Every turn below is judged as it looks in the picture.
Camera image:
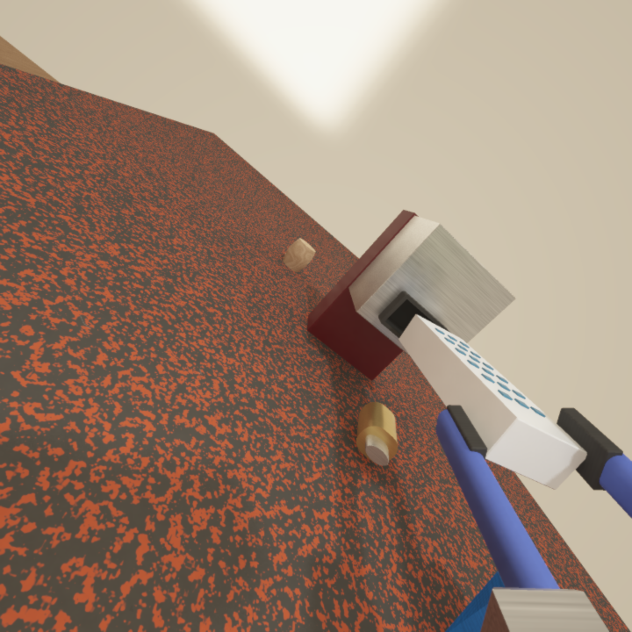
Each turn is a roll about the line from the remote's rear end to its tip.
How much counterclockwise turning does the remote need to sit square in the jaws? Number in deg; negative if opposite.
28
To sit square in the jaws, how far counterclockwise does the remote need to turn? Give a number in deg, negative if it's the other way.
28
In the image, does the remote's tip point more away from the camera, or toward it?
Away
